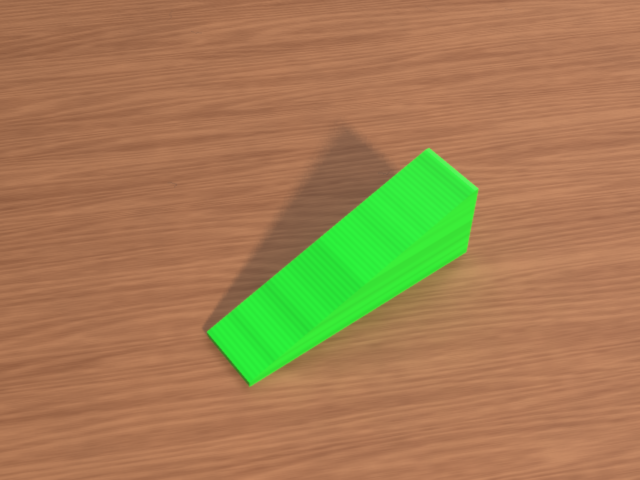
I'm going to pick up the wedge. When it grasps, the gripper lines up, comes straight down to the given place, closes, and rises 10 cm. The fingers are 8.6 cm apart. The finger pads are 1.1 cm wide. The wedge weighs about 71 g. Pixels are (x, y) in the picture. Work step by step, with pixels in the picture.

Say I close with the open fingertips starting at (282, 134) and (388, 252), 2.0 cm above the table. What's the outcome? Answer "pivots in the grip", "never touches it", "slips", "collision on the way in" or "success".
Way in: a finger hits the wedge at (401, 233).
Answer: collision on the way in
